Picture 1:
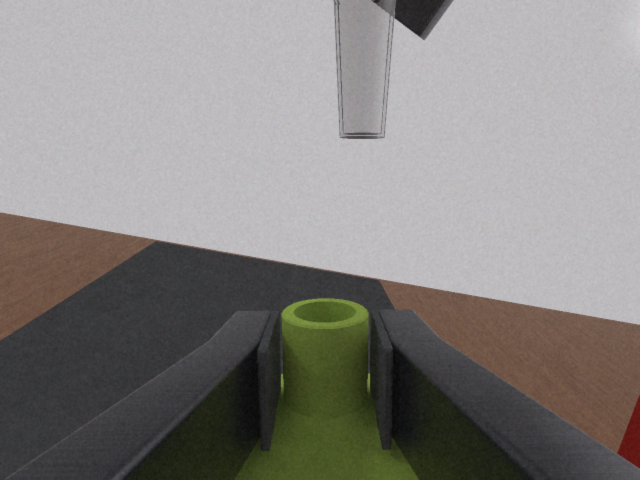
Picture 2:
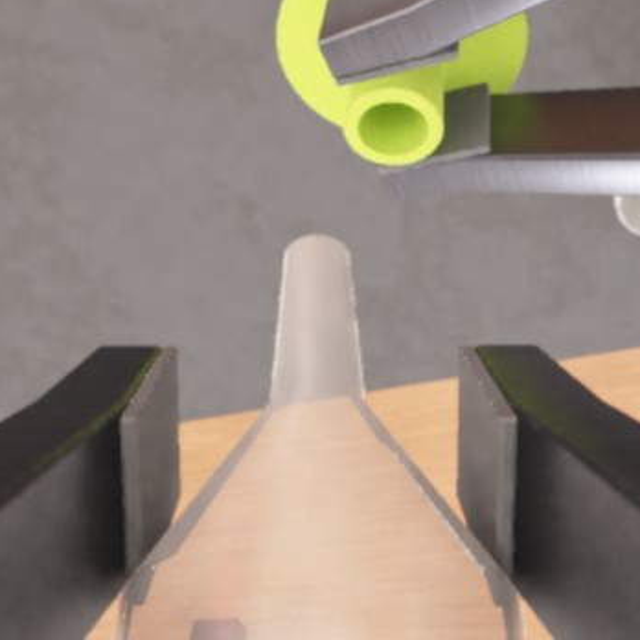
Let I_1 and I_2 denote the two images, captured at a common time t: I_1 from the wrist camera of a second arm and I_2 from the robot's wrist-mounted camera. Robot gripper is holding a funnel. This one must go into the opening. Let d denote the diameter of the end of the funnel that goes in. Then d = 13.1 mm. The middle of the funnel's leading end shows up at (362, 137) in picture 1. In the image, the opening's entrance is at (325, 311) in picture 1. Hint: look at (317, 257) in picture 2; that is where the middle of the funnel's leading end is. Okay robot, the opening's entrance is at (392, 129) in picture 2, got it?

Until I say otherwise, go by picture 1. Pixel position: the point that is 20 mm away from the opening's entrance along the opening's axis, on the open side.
(324, 224)
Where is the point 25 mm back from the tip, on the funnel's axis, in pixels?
(364, 17)
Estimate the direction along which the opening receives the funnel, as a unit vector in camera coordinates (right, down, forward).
[0.01, 0.98, 0.17]
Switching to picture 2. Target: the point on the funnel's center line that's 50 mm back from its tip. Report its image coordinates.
(318, 574)
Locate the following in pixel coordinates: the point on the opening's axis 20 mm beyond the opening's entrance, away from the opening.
(387, 201)
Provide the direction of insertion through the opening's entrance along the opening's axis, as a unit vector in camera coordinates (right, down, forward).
[0.13, -0.71, 0.69]
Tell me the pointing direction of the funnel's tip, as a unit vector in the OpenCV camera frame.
[0.01, -0.68, 0.73]
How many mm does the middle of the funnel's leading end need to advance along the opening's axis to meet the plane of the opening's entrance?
39.0 mm
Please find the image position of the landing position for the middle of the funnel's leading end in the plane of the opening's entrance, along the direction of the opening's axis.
(340, 105)
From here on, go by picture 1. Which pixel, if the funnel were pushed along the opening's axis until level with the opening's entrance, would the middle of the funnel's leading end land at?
(360, 300)
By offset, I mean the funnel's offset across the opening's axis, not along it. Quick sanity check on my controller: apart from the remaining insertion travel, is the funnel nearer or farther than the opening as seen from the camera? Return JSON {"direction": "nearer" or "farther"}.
{"direction": "farther"}
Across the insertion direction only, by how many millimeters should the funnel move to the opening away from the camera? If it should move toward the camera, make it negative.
-8.2 mm
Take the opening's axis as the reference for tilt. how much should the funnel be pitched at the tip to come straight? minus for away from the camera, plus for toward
+7°
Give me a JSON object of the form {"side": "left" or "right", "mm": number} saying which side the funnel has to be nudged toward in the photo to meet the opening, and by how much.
{"side": "left", "mm": 8.4}
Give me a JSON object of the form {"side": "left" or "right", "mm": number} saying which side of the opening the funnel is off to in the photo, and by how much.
{"side": "right", "mm": 8.4}
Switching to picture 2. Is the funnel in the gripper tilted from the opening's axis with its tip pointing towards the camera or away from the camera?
away
